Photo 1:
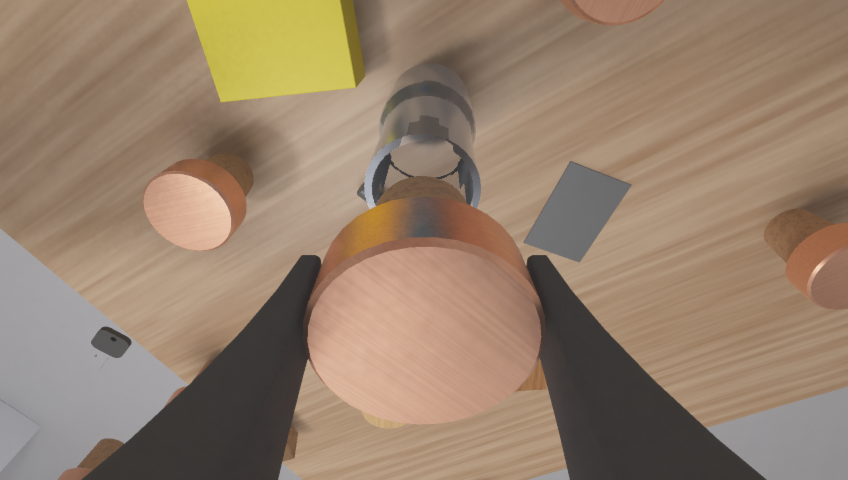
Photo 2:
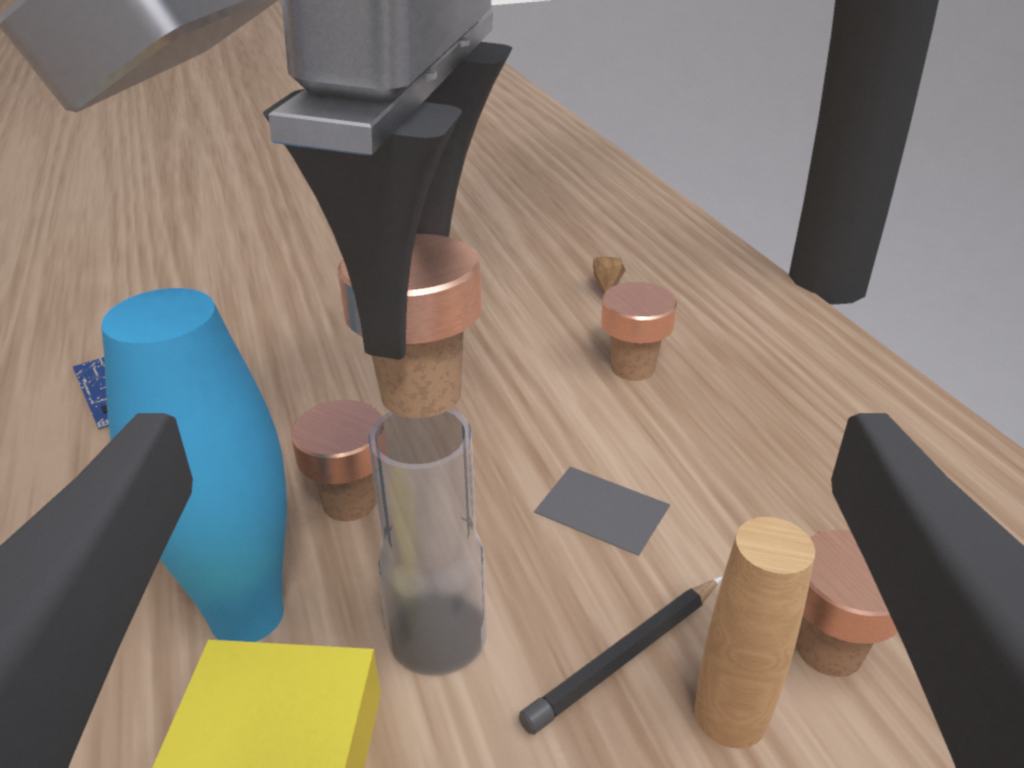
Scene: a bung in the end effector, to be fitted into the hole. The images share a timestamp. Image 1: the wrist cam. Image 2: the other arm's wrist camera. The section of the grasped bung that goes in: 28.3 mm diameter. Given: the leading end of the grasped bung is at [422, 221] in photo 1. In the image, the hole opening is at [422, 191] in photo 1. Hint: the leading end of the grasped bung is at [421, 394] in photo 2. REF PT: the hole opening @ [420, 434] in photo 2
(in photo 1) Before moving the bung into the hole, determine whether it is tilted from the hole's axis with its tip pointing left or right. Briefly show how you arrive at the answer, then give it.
Tip at [422, 221]
30 mm back along its center line: [423, 291]
If it were straight, that would be at [416, 294]
The difference has a component of 6.5 px right
At about 5.18 px/mm, that's 6.5 / 5.18 = 1.3 mm
Its back end leans asin(1.3 / 30) = 2° that way, so its tip points left
Answer: left
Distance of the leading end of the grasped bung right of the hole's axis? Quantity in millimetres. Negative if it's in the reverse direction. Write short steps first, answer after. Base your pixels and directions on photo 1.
Tip at [422, 221], hole at [422, 191]
Gap along the axis ≈ 15.6 mm
Pushed straight in, it lands at [423, 195]
Its miss has a component of 1.8 px right
Scale that way ≈ 3.54 px/mm
Offset = 1.8 / 3.54 = 0.5 mm
Answer: 0.5
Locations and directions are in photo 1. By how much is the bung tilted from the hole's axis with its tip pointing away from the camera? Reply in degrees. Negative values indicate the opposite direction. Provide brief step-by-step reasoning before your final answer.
Tip at [422, 221]
30 mm back along its center line: [423, 291]
If it were straight, that would be at [416, 294]
The difference has a component of 3.1 px toward the camera
At about 4.15 px/mm, that's 3.1 / 4.15 = 0.7 mm
Its back end leans asin(0.7 / 30) = 1° that way, so its tip points away from the camera
Answer: 1
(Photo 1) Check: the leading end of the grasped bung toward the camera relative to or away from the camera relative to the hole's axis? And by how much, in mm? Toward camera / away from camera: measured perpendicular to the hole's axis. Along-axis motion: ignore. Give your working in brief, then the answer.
Photo 1: tip at [422, 221], hole at [422, 191]
Photo 2: tip at [421, 394], hole at [420, 434]
Let g be the gap along the axis, d the offset away from photo 1's camera, and s the offset to the right in photo 1
s ≈ 0.5 mm
In photo 1 it looks 7.6 mm out along the axis: 0.41 g + 0.91 d = 7.6
In photo 2 it looks 12.1 mm out along the axis: 0.78 g - 0.24 d + 0.58 s = 12.1
Solving: g = 15.6 mm, d = 1.3 mm
Answer: 1.3 mm away
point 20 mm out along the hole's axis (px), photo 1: [419, 225]
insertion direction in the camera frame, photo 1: [0.03, -0.51, 0.86]
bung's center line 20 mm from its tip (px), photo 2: [416, 338]
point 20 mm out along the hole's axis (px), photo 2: [415, 383]
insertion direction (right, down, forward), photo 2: [0.00, 0.81, 0.58]
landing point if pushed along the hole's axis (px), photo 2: [424, 434]
